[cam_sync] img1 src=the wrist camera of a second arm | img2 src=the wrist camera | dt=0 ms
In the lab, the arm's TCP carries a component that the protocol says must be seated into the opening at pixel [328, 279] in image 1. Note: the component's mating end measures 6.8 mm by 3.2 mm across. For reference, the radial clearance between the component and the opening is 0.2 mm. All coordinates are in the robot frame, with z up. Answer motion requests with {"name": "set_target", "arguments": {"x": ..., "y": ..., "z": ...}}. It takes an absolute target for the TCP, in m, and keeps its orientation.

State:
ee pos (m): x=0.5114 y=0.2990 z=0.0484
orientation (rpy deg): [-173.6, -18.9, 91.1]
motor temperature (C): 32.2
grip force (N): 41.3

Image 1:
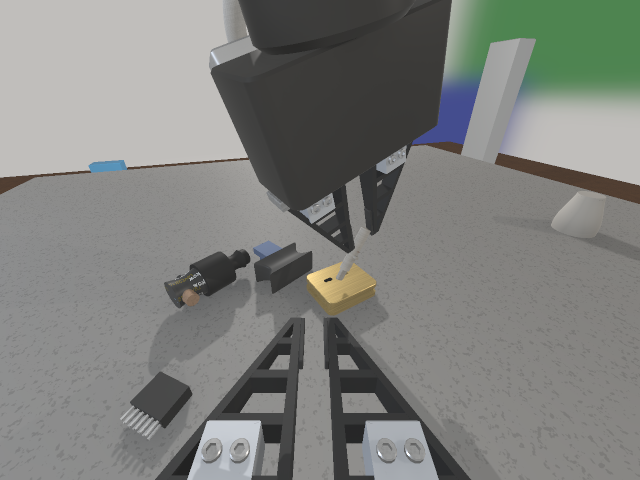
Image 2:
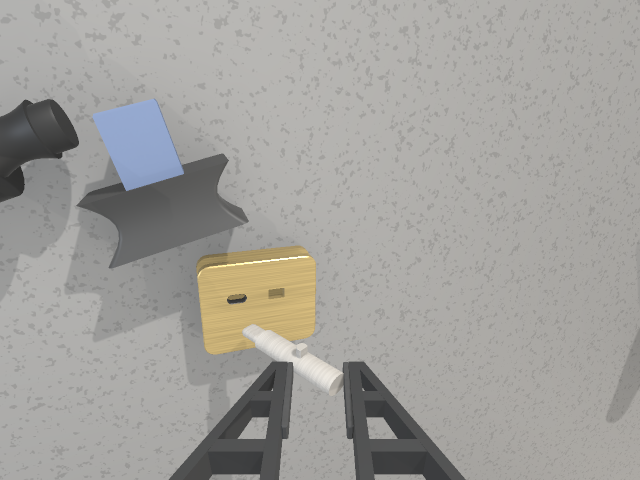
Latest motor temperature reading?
32.2 C
